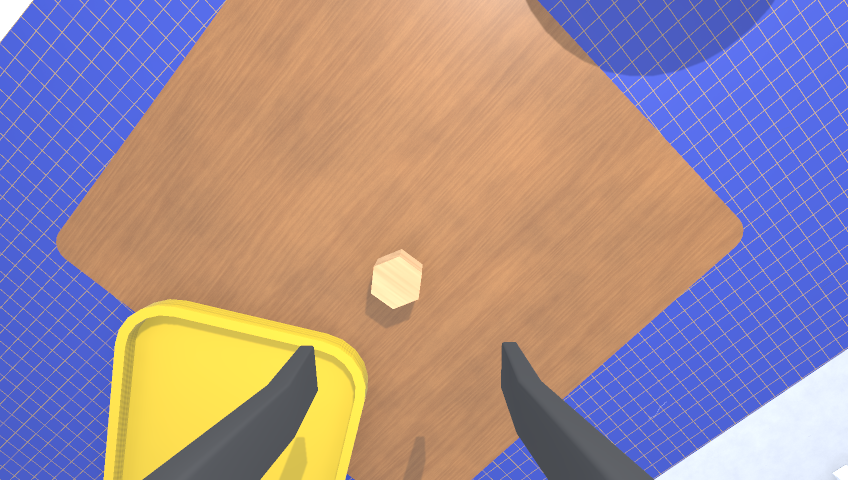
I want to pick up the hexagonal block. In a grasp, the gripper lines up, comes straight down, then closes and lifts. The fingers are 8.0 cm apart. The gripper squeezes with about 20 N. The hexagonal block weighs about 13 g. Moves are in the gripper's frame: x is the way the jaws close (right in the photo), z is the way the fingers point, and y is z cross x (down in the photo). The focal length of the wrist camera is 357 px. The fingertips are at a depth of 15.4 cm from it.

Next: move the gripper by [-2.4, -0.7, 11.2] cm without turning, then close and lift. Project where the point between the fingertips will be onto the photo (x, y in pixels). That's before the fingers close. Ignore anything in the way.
[383, 276]

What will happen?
It's held firmly, and lifts cleanly.

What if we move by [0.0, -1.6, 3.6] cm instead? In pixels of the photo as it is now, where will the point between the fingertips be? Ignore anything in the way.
[410, 302]

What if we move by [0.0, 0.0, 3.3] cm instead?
[411, 332]
